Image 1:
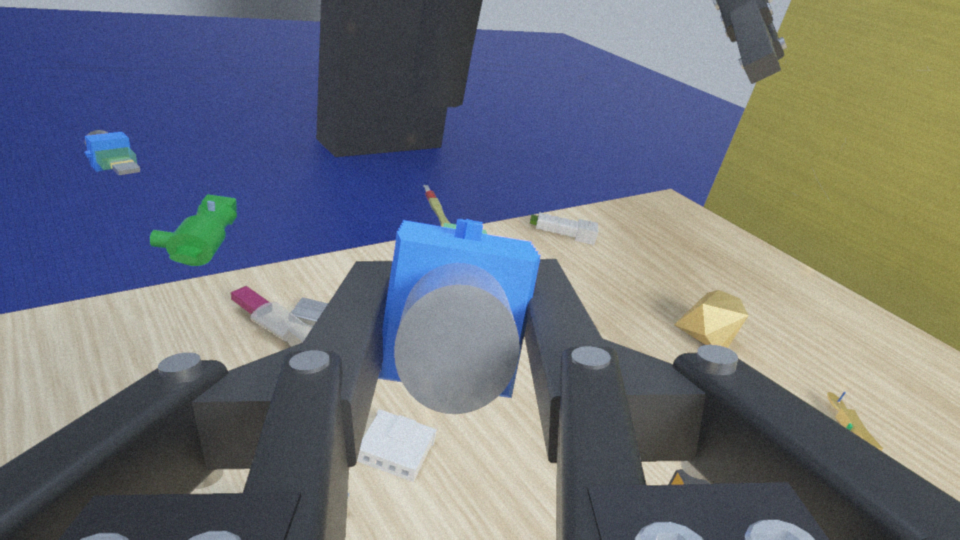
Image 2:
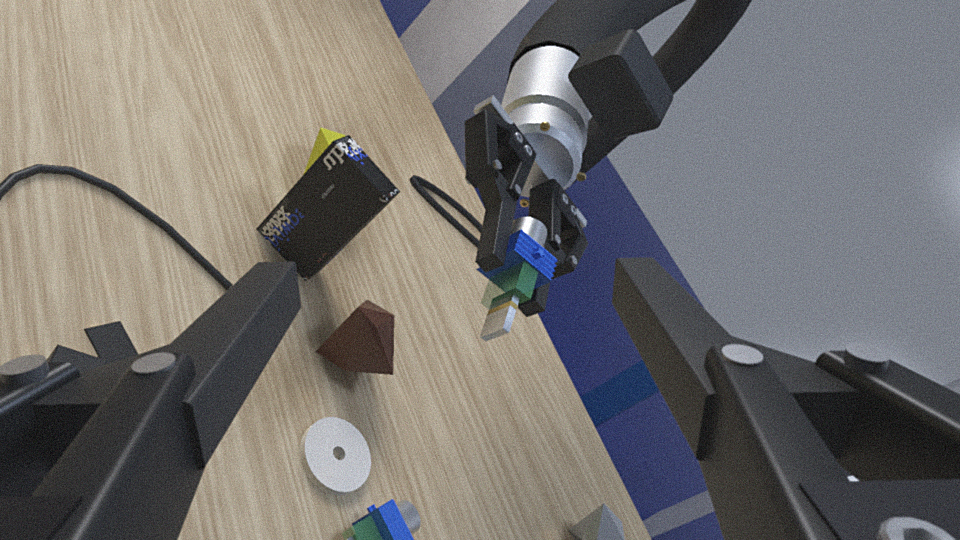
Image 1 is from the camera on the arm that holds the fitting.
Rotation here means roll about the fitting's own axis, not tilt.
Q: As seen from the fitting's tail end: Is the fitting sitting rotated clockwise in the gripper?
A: Yes
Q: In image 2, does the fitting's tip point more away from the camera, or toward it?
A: Toward
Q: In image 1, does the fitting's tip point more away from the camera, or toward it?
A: Away
